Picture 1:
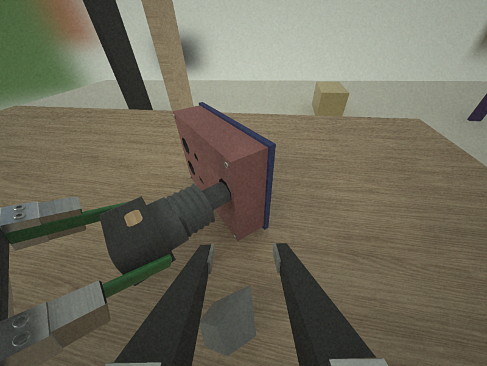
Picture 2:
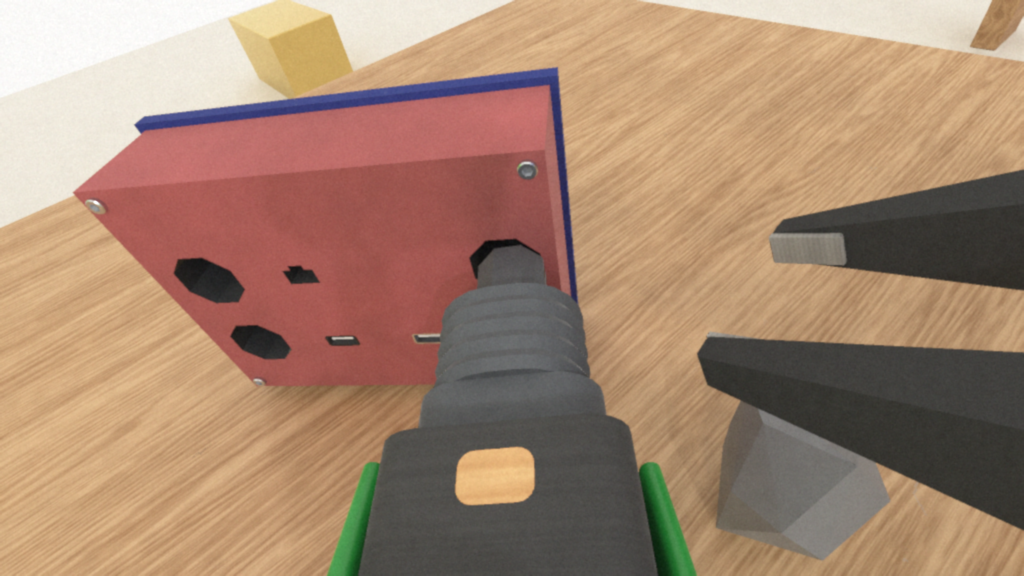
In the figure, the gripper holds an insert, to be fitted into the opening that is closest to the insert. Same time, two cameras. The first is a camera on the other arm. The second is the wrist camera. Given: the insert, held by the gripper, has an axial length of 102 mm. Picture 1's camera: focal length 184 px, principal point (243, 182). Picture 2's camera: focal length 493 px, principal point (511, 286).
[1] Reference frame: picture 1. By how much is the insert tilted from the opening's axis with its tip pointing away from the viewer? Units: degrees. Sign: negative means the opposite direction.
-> 4
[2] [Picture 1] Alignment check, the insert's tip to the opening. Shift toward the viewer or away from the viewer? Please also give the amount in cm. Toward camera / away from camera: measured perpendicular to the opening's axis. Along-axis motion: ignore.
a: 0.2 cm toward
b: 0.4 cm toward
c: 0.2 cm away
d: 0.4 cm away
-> c
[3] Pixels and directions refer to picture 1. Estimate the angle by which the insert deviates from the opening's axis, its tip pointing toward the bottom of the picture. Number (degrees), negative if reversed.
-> -3
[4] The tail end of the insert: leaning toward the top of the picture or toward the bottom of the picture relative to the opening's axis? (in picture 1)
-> down
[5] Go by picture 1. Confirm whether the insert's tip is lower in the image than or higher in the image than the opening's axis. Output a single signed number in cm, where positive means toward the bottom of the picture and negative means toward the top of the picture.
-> 0.2
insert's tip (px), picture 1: (224, 191)
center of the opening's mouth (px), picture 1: (225, 189)
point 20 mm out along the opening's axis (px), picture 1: (207, 197)
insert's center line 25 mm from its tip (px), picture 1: (203, 202)
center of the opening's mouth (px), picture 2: (506, 266)
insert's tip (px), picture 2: (512, 269)
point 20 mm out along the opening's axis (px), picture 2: (500, 309)
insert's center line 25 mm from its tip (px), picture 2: (512, 325)
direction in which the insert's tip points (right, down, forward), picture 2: [0.00, -0.71, 0.70]
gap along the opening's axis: 0.2 cm
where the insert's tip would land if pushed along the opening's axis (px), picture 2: (513, 265)
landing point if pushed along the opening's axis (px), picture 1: (226, 190)
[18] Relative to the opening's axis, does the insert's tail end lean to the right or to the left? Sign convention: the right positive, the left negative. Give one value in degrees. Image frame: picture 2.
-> 5
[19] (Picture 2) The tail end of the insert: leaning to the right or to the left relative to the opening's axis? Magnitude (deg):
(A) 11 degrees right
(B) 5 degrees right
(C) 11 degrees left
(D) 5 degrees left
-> B
